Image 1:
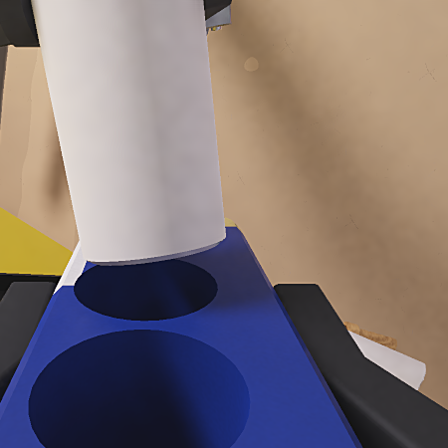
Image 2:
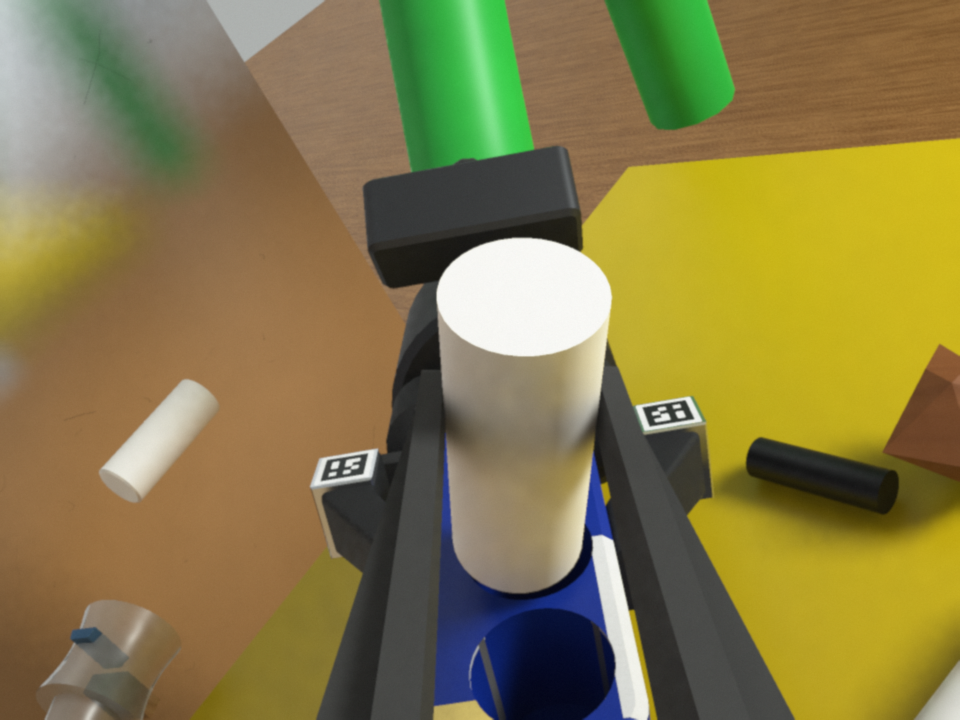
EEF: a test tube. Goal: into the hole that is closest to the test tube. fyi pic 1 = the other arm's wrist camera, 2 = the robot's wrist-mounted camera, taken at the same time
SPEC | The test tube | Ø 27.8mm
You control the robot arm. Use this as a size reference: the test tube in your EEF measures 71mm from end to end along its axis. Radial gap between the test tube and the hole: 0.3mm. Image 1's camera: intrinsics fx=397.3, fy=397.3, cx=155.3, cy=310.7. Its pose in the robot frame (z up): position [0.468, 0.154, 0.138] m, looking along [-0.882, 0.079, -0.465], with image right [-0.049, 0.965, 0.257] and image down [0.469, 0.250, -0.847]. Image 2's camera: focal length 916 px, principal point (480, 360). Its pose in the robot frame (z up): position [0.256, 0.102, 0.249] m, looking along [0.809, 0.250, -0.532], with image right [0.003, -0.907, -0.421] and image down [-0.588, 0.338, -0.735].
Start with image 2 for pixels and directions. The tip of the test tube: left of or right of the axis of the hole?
left

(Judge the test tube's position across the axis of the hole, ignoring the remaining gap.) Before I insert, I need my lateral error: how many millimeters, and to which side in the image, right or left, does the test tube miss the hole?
1.9 mm, left

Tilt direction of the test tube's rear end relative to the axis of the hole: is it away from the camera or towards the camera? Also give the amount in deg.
towards, 14°

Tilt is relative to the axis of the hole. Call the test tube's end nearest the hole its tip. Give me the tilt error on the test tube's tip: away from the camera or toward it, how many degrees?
Away from the camera, 14°

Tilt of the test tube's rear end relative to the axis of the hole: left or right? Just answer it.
right

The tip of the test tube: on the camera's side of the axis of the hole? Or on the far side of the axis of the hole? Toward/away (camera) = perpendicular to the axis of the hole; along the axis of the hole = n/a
camera's side
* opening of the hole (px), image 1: (145, 283)
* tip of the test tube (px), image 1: (154, 250)
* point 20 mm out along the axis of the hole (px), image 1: (145, 180)
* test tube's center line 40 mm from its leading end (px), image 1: (119, 13)
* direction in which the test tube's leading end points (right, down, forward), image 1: [0.15, 0.95, 0.29]
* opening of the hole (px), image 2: (528, 549)
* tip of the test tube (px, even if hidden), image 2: (517, 537)
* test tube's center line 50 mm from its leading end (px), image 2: (521, 381)
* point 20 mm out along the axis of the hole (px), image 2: (514, 482)
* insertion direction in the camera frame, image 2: [0.18, 0.82, 0.55]
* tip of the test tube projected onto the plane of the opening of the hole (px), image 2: (521, 557)
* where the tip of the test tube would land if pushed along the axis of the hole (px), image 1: (154, 279)

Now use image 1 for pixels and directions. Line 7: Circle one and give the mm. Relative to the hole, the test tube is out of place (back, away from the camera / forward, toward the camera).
Back, away from the camera, 2.0 mm

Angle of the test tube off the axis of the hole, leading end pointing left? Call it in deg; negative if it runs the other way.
-9

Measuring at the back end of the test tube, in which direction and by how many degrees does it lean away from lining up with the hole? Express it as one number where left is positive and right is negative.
+9°

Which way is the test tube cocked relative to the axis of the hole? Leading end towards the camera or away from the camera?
towards

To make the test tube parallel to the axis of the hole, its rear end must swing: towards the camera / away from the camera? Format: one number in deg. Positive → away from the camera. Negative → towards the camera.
-13
